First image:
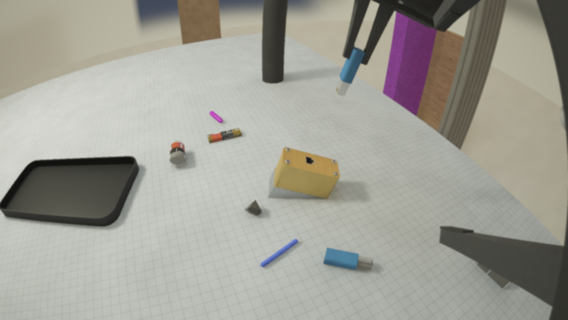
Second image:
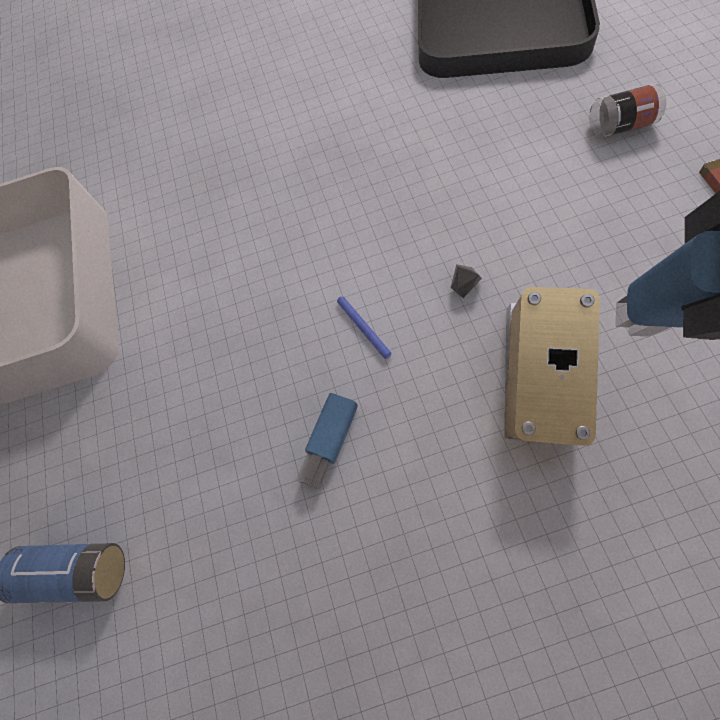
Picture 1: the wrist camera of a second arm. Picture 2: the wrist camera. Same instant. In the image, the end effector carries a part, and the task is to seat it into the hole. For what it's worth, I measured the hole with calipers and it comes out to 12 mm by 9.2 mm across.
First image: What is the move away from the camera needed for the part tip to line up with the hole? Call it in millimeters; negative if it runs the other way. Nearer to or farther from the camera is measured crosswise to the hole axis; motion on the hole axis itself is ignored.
0

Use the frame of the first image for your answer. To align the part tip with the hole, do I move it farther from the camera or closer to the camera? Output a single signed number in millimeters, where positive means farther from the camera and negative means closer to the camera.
0

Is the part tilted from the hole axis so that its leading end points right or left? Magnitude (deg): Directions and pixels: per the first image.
0°
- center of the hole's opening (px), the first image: (308, 160)
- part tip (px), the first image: (339, 92)
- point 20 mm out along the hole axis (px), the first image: (315, 147)
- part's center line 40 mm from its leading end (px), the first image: (355, 57)
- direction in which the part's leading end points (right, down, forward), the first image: [-0.29, 0.74, 0.60]
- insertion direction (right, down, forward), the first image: [-0.29, 0.74, 0.60]
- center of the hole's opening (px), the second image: (562, 357)
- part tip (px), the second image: (638, 315)
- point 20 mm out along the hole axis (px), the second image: (574, 351)
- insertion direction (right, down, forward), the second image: [0.16, 0.12, 0.98]
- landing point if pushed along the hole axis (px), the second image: (562, 357)
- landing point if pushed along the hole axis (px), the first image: (308, 160)
